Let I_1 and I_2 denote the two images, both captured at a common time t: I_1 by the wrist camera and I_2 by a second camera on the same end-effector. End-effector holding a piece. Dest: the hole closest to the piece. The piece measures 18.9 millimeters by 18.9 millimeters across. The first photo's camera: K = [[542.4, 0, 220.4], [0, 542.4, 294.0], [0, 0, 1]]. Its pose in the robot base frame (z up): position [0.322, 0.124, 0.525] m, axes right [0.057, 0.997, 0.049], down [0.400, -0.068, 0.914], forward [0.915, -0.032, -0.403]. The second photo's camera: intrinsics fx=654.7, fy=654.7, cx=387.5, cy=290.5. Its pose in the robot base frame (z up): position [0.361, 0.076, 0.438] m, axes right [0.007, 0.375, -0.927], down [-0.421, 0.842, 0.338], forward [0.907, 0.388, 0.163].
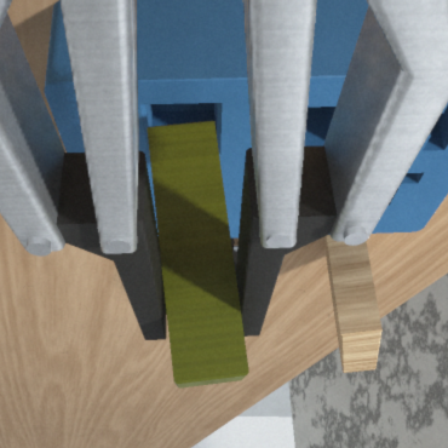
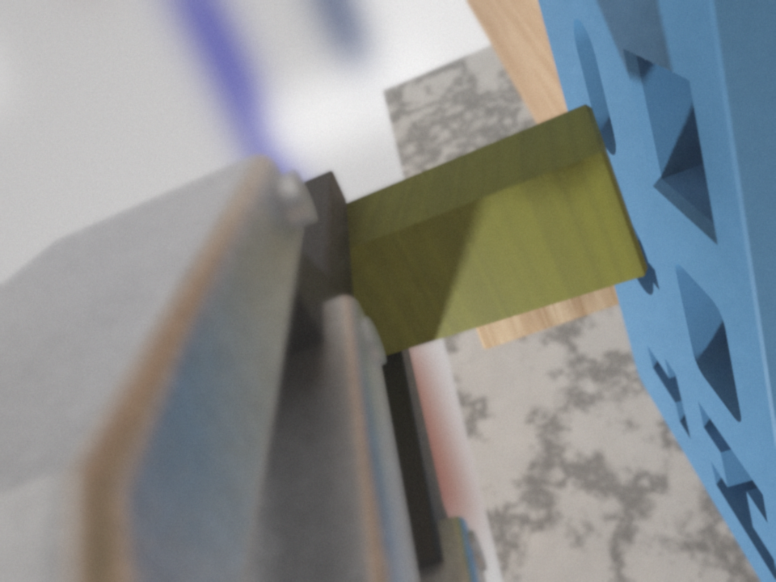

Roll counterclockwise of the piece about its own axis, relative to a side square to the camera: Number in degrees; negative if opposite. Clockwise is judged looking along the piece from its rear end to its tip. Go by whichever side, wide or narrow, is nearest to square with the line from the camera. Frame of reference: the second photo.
-26
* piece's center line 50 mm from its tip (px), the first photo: (201, 304)
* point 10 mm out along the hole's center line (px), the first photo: (183, 157)
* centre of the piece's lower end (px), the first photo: (181, 139)
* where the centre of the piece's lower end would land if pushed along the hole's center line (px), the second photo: (691, 157)
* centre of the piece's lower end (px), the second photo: (618, 184)
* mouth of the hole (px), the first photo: (183, 131)
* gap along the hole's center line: 10.1 mm

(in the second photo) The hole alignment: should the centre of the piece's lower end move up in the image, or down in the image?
up

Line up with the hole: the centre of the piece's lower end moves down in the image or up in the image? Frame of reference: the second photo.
up
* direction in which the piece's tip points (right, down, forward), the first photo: [-0.13, -0.97, 0.22]
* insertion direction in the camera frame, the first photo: [-0.05, -0.91, 0.40]
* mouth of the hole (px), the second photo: (667, 141)

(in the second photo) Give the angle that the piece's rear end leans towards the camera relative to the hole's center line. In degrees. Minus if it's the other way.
-12

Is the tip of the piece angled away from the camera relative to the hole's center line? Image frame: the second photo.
no
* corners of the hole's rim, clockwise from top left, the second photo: (627, 58), (686, 87), (712, 233), (654, 181)
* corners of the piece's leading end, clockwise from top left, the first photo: (149, 126), (211, 120), (210, 151), (154, 156)
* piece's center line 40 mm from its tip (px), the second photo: (368, 275)
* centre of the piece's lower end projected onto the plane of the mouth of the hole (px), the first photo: (181, 112)

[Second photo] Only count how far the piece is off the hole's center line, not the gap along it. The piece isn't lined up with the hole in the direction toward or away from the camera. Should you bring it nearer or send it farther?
Farther

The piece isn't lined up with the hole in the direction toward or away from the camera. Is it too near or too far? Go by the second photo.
Too near

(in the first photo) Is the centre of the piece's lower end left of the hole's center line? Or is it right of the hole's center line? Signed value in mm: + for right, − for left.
-0.4
